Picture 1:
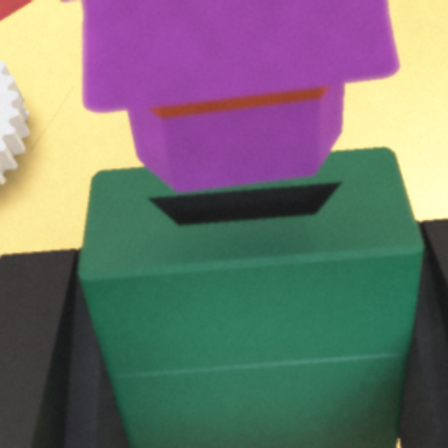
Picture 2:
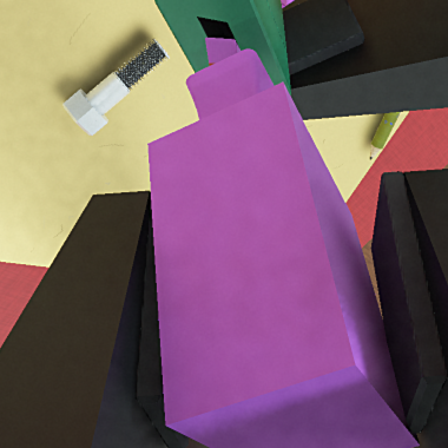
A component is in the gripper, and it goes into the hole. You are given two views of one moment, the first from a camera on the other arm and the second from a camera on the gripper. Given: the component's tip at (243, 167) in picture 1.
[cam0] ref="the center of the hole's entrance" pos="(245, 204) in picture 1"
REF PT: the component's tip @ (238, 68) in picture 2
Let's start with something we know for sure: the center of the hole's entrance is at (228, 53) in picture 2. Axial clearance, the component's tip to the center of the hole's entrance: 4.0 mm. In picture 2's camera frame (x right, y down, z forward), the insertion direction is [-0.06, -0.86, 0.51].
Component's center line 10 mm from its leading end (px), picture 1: (233, 27)
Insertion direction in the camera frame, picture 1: [0.07, 0.66, 0.75]
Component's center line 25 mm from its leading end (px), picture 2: (264, 201)
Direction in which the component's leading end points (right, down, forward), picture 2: [-0.16, -0.83, 0.54]
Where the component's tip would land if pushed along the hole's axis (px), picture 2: (237, 50)
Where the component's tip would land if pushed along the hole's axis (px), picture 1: (247, 216)
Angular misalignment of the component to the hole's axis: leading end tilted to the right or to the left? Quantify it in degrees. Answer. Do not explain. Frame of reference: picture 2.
5.5° left
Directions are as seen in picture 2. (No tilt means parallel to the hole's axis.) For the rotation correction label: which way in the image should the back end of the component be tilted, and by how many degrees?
Left, 5.5°
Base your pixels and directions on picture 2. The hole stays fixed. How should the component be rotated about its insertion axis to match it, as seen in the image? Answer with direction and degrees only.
clockwise 3.8 degrees
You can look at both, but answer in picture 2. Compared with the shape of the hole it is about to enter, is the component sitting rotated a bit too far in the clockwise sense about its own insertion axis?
No
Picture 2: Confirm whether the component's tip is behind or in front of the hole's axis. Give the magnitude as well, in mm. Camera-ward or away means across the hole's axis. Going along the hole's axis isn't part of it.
0 mm
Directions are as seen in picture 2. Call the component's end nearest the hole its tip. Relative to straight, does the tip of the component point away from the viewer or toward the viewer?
away
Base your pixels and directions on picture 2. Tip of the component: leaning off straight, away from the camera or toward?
Away
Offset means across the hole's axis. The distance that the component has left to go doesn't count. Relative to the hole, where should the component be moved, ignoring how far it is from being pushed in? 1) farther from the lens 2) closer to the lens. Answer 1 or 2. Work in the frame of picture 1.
1
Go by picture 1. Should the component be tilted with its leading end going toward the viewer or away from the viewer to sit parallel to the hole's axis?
Toward
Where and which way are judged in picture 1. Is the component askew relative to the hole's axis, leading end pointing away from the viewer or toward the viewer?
Away
